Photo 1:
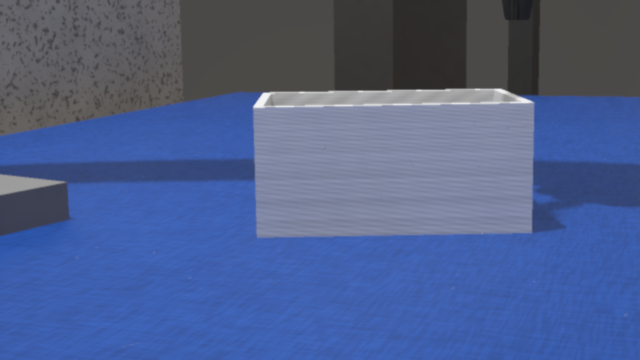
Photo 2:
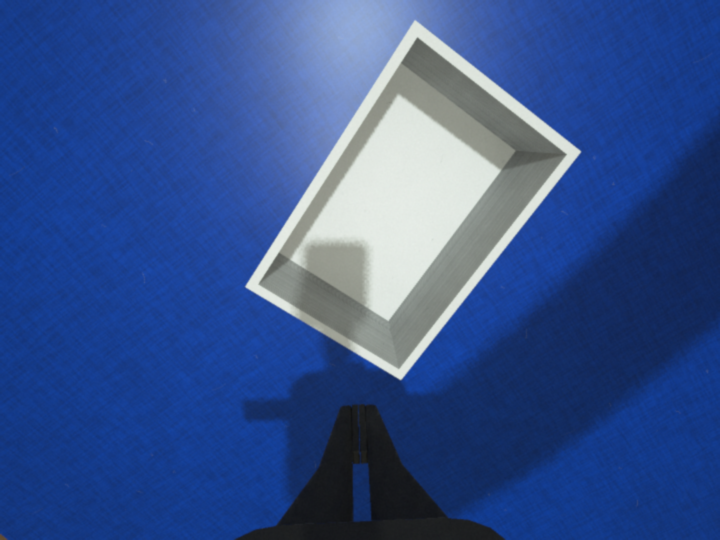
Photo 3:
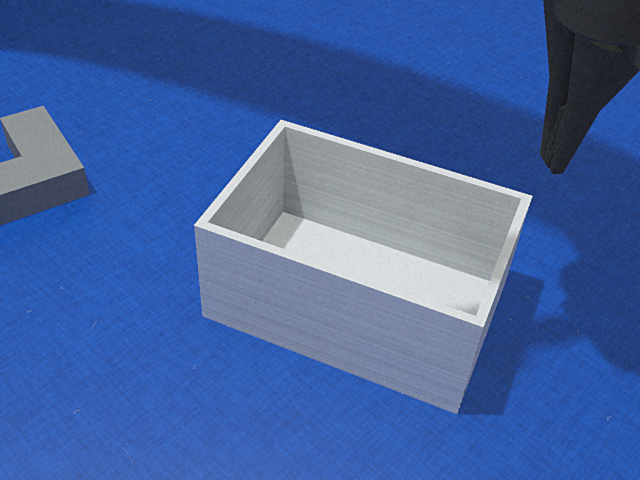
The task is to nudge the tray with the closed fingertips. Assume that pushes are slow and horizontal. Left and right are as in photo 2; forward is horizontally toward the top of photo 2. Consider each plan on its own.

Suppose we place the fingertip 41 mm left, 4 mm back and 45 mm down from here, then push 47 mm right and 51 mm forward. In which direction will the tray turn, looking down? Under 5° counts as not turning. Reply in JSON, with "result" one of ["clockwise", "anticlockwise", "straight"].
{"result": "straight"}

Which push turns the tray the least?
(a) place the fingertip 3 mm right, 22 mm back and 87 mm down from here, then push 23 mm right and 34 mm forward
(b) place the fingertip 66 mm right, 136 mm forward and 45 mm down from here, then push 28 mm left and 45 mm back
(b)
